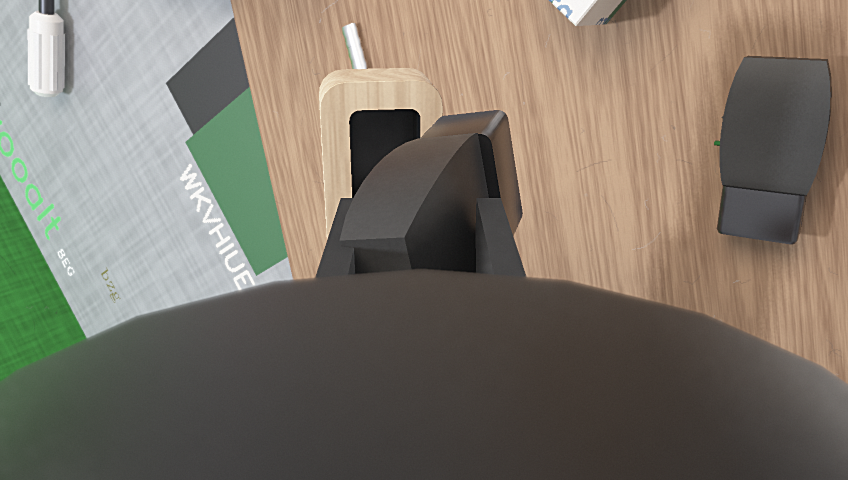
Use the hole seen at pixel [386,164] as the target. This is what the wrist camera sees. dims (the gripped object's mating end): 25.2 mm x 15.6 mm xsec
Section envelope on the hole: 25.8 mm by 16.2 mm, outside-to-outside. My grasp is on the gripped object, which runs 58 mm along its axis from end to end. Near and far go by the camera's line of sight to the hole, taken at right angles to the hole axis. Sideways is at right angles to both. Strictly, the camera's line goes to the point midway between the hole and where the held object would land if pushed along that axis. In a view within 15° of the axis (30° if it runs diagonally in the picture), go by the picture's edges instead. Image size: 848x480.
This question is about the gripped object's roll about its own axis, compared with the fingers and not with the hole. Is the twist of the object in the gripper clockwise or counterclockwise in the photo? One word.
counterclockwise
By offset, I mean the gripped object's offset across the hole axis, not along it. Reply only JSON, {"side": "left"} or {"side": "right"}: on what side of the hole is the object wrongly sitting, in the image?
{"side": "right"}
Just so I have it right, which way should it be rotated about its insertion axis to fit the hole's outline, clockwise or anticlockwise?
Clockwise
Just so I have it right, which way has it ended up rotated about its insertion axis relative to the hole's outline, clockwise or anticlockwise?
Anticlockwise
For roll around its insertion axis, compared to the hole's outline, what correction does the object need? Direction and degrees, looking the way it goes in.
Clockwise 11°
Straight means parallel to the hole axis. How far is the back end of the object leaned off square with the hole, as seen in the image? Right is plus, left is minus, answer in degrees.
-25°
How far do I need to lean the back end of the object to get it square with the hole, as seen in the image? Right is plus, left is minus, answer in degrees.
25°
